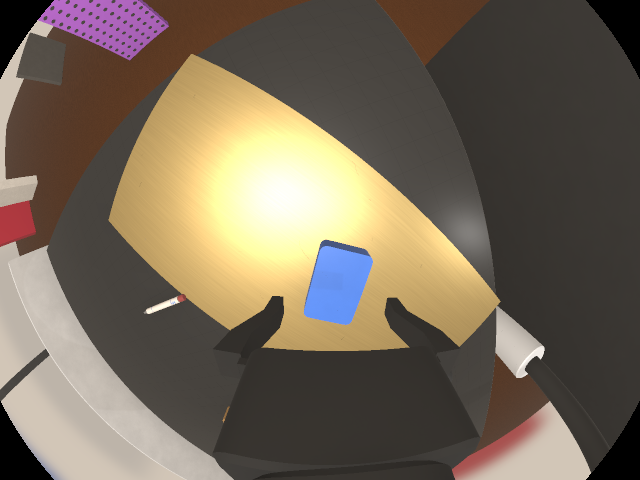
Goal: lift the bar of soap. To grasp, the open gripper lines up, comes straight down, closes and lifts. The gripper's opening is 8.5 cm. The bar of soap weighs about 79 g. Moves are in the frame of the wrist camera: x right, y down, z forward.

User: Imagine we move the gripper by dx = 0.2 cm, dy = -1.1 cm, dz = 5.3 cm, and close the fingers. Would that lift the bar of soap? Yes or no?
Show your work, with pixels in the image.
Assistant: Open fingertips: (293, 281) and (374, 282)
Their height above the table: 0.9 cm
Way in: clear.
The fingers overlap it by 1.5 cm from their tips.
Width at the pads: 5.6 cm
Once gripped, the pads press on it about 10° from head-on.
Weight: about 79 g
Center of mass: (336, 283), 0.1 cm horizontally from the middle of where it's gripped
The pads can hold that.
Answer: Yes

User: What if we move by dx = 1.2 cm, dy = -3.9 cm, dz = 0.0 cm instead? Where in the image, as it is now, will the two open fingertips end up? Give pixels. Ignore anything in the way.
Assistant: (297, 258) and (400, 260)

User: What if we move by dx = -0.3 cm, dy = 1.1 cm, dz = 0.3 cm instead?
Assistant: (281, 316) and (380, 317)
